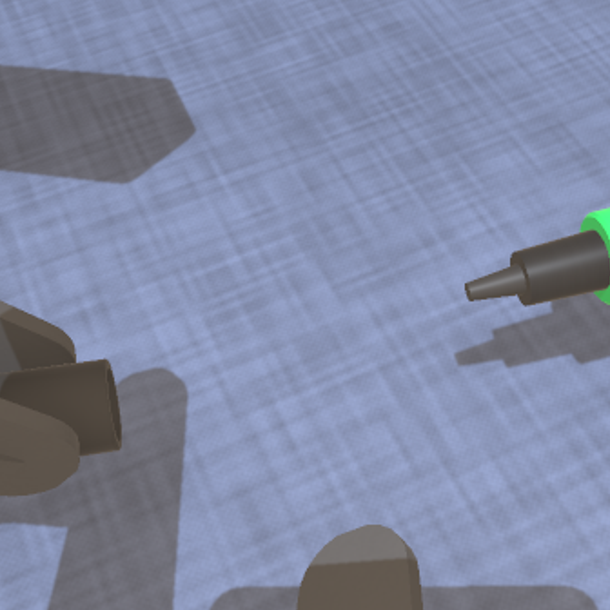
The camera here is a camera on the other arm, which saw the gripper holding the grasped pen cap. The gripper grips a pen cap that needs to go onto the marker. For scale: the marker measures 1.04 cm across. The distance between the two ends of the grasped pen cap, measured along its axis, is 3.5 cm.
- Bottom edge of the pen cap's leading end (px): (120, 450)
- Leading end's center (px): (114, 404)
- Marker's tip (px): (467, 292)

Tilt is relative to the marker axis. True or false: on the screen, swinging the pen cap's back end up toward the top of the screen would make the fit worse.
True

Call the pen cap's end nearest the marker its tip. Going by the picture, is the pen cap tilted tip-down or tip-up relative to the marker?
tip-down
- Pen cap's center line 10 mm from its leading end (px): (48, 414)

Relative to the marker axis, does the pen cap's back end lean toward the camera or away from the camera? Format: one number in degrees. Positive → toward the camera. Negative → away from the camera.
3

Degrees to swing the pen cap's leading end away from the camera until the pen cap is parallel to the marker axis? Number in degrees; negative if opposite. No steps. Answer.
-3
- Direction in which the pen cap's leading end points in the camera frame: [0.98, -0.14, 0.17]
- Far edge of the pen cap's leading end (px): (118, 402)
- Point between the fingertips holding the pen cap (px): (65, 422)
